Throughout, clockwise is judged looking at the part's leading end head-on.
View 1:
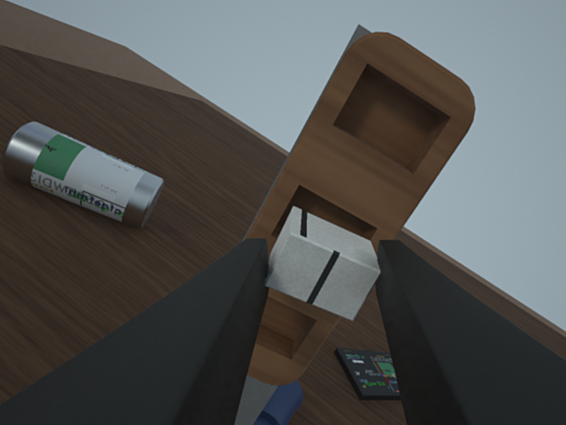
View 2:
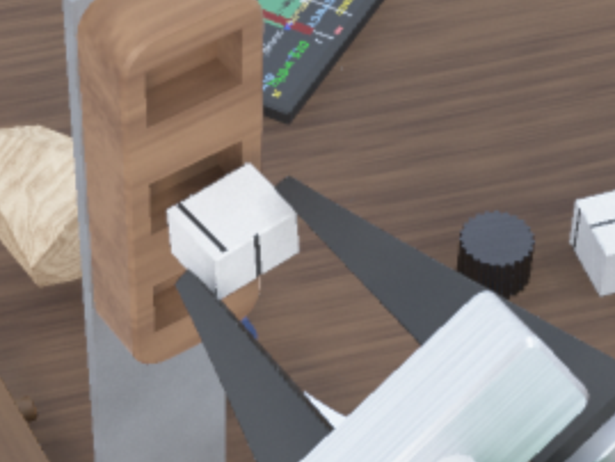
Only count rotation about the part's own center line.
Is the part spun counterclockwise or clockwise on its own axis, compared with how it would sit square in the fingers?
counterclockwise
